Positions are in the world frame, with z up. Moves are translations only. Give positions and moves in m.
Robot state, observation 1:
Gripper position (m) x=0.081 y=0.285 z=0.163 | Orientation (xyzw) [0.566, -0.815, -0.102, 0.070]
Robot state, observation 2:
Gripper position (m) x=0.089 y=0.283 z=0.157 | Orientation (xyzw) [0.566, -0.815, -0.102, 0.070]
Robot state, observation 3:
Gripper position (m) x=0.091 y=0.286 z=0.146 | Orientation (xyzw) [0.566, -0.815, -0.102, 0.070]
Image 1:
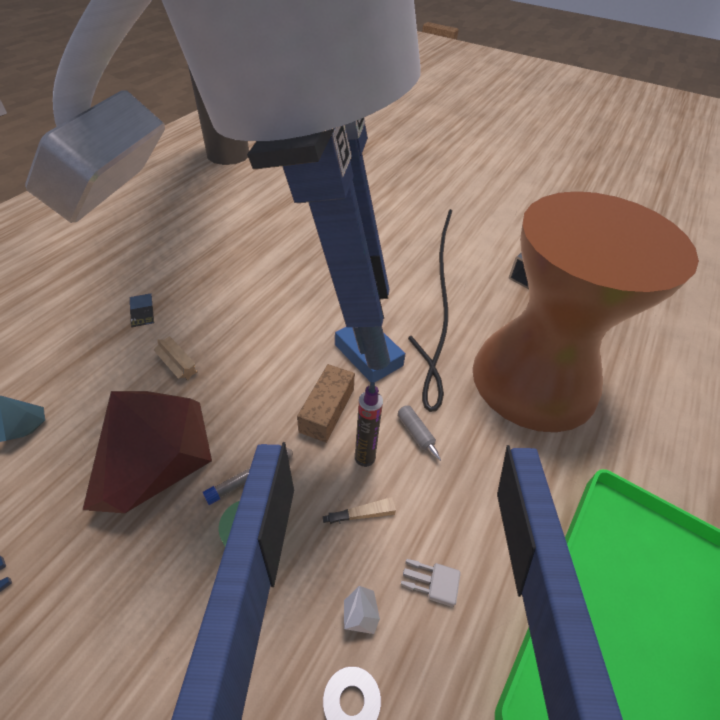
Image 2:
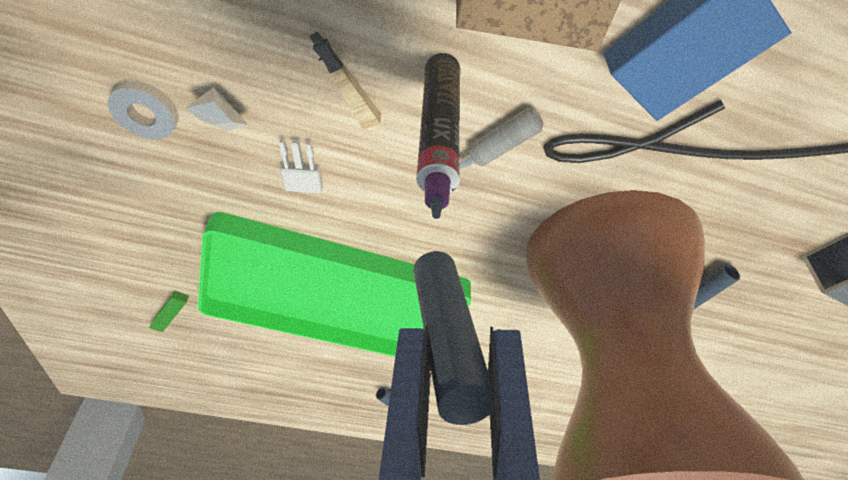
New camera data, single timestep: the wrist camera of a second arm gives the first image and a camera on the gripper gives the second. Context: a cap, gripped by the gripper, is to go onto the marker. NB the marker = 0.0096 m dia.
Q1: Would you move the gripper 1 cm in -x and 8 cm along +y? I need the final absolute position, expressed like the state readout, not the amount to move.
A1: x=0.081 y=0.366 z=0.146
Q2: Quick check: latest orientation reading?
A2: [0.566, -0.815, -0.102, 0.070]
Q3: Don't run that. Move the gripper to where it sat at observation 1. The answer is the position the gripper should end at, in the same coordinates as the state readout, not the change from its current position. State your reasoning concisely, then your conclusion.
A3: Now at x=0.091 y=0.286 z=0.146
Move by x=-0.010 y=-0.001 z=0.017
x: 0.091 - 0.010 = 0.081
y: 0.286 - 0.001 = 0.285
z: 0.146 + 0.017 = 0.163
So: x=0.081 y=0.285 z=0.163
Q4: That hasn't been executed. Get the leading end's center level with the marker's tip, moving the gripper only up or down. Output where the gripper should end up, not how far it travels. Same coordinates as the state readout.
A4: x=0.091 y=0.286 z=0.126
